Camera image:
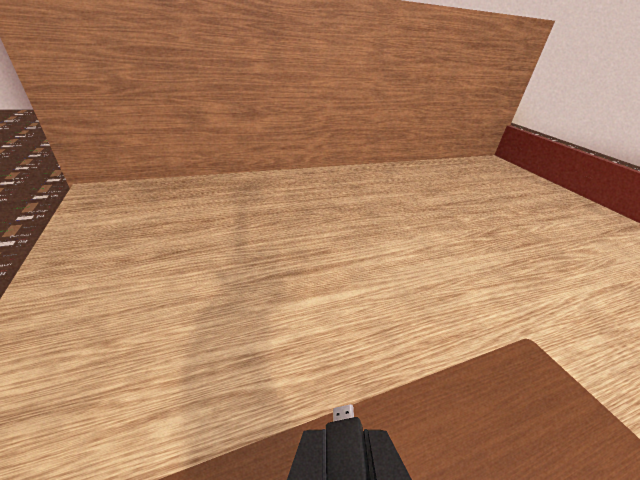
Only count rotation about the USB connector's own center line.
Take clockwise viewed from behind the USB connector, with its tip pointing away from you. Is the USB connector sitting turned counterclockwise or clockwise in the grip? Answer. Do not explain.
Counterclockwise
